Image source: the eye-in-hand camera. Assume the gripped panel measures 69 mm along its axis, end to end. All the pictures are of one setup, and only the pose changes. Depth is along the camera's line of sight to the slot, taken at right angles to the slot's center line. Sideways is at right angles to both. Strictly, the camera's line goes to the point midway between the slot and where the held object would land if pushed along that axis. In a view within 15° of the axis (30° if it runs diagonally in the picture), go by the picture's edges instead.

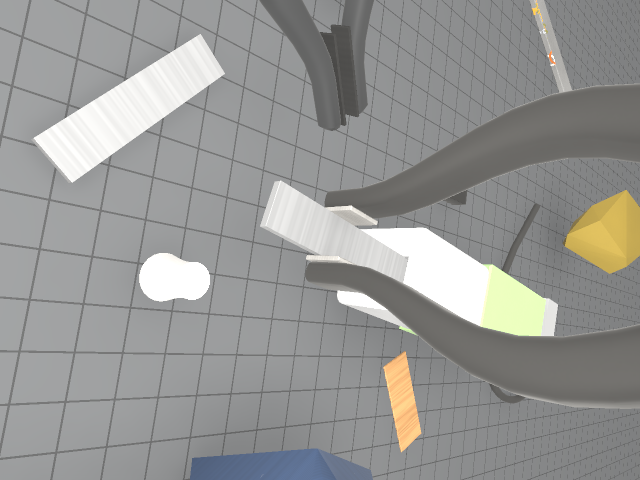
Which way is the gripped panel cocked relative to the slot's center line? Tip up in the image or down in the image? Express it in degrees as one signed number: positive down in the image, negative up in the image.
2
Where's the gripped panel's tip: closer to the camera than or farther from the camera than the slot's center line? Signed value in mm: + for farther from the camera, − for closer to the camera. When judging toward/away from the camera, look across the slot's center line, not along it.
-2
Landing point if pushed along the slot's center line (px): (403, 278)

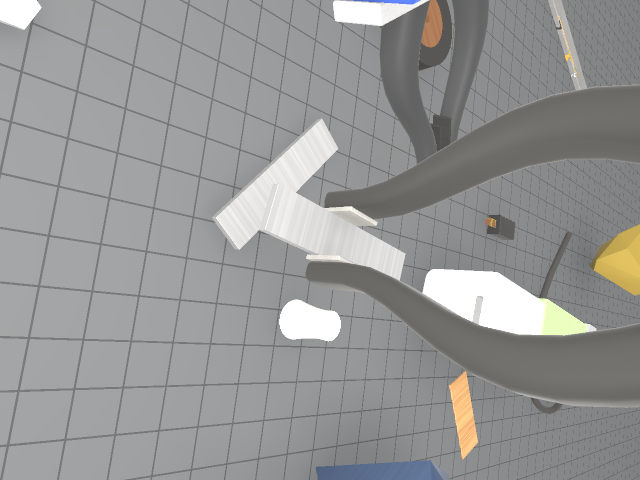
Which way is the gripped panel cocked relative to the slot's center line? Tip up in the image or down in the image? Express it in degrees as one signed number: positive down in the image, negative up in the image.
0
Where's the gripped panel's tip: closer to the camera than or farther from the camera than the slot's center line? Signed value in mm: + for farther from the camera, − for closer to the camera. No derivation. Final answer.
0
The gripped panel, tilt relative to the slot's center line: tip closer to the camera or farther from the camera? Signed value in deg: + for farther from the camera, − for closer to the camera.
0
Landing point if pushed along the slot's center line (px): (476, 311)

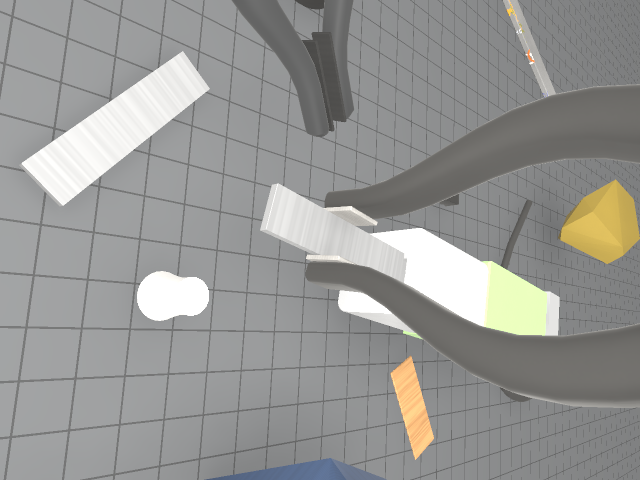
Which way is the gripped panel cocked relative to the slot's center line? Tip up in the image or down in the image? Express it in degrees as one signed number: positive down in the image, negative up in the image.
2
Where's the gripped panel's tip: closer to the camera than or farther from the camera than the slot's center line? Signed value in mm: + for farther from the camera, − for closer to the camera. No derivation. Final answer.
-1
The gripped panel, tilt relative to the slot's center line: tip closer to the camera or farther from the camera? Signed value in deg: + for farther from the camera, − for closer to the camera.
0
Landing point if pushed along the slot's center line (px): (403, 274)

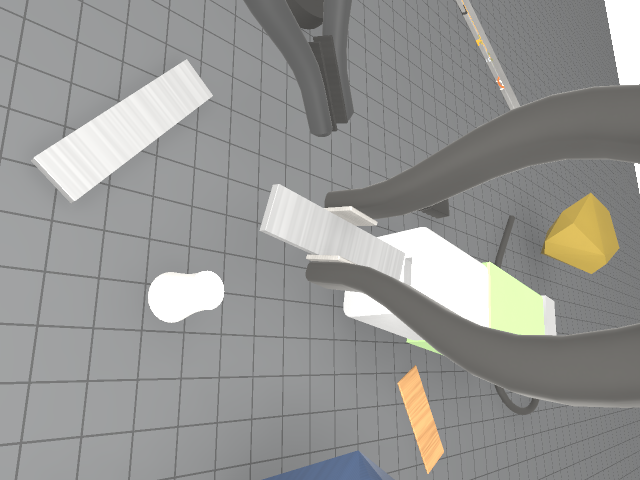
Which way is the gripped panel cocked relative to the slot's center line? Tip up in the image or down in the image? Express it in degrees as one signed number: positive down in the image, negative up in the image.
0
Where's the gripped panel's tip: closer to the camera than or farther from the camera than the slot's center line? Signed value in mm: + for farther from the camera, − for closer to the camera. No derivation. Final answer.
0
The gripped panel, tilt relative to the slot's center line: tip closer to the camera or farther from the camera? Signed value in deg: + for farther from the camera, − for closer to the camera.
0
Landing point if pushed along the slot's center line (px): (406, 275)

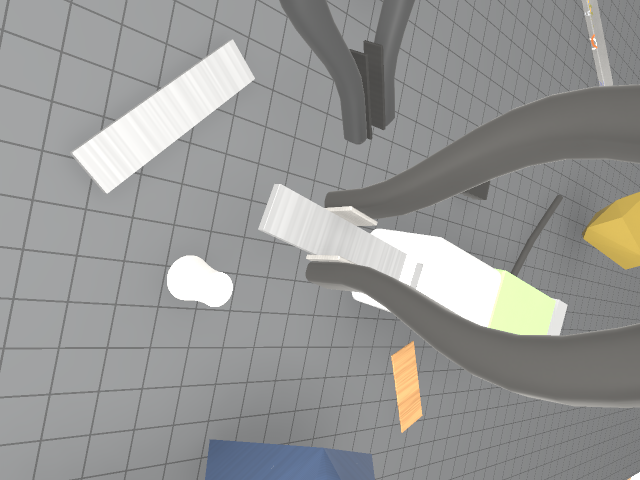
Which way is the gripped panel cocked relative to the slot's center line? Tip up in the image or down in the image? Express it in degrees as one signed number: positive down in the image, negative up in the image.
2
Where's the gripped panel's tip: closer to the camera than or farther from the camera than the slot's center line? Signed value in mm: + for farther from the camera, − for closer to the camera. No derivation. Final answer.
-3
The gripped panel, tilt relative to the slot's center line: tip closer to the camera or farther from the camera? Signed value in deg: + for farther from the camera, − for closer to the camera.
-1
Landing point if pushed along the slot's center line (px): (418, 281)

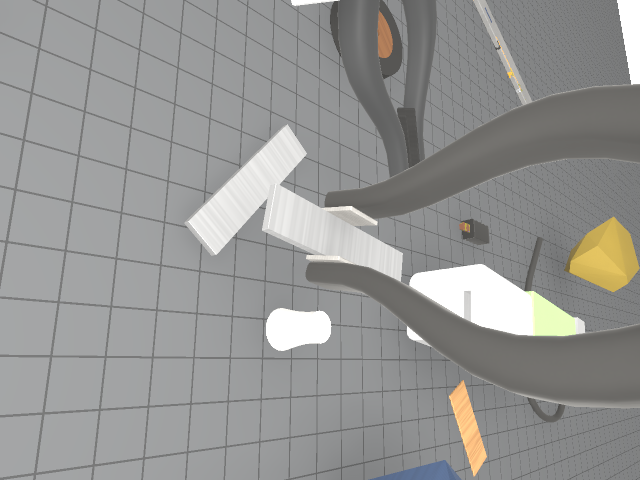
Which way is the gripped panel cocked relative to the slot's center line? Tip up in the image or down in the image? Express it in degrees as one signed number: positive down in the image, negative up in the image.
0
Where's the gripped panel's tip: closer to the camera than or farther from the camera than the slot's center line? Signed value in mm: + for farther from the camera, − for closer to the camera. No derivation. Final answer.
0
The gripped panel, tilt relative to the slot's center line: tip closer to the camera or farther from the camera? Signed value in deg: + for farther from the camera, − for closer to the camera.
0
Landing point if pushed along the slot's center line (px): (466, 306)

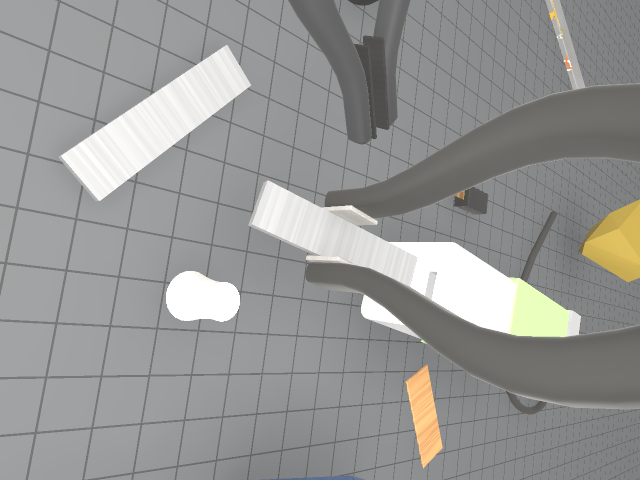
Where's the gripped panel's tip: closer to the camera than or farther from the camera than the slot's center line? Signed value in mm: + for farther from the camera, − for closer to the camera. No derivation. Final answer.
2
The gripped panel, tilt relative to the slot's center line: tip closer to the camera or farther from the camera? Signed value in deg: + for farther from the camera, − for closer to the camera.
-12
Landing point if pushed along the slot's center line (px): (426, 284)

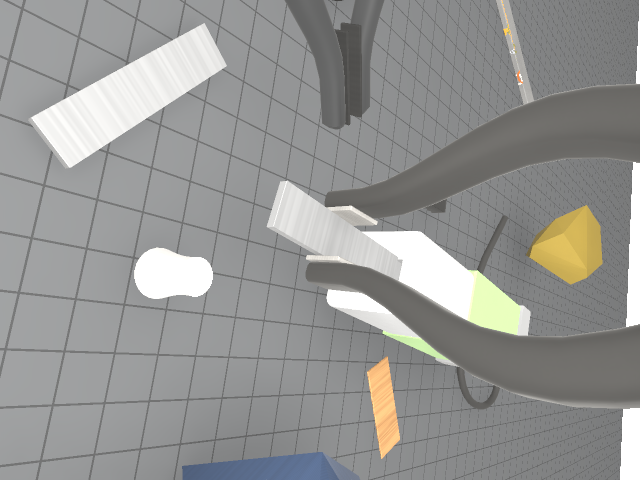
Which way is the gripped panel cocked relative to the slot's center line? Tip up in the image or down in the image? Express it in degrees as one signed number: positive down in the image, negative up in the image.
0
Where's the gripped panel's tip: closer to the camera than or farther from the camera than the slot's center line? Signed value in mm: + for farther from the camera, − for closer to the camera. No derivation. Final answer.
0
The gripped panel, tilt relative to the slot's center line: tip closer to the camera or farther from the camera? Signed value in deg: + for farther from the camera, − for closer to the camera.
0
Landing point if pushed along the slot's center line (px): (394, 277)
